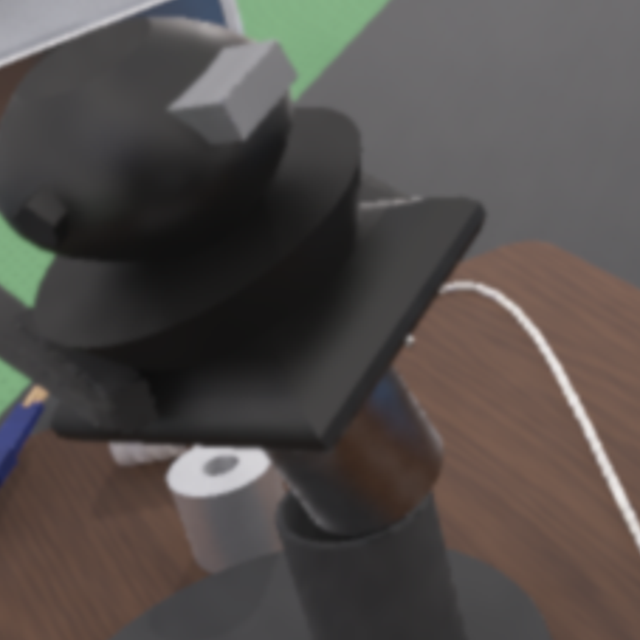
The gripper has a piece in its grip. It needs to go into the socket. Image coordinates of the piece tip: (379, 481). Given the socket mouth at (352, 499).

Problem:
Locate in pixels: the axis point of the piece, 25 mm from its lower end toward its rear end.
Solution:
(307, 378)
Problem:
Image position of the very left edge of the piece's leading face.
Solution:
(318, 514)
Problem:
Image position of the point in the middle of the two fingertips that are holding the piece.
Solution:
(292, 320)
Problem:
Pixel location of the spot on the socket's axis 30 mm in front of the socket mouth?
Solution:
(313, 356)
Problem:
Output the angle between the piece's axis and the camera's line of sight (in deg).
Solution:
54
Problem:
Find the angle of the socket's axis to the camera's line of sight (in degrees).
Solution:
57
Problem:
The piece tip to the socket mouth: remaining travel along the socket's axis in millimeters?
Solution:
9 mm
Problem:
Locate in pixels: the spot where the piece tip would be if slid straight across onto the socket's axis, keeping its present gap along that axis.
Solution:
(341, 459)
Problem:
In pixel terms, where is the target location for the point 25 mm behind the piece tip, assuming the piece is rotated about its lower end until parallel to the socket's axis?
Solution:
(347, 356)
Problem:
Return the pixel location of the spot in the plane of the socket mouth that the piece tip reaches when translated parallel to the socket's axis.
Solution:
(390, 522)
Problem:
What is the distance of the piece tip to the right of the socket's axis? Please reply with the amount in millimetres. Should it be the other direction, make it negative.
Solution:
+5
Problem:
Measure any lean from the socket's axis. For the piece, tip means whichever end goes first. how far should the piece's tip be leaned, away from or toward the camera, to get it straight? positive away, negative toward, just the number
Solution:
-5°
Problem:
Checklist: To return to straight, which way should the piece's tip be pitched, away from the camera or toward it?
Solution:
The tip should be pitched 5° toward the camera.
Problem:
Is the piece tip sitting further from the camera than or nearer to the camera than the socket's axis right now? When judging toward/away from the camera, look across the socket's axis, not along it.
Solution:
nearer
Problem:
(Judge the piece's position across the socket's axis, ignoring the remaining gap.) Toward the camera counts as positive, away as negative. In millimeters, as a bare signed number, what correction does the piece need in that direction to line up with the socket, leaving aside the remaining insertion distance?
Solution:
-11
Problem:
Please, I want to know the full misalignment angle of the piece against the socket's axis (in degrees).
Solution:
17
